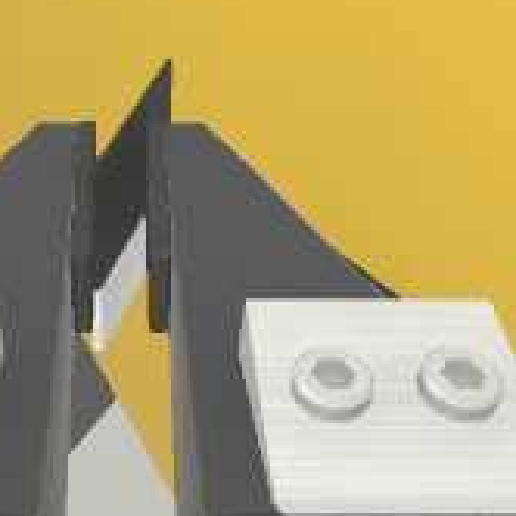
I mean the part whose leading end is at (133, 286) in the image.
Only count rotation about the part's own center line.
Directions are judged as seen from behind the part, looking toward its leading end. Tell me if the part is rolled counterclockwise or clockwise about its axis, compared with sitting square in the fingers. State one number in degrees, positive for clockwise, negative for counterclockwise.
22
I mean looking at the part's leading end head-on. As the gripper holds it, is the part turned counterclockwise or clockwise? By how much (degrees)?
22° counterclockwise
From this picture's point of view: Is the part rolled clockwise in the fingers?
yes
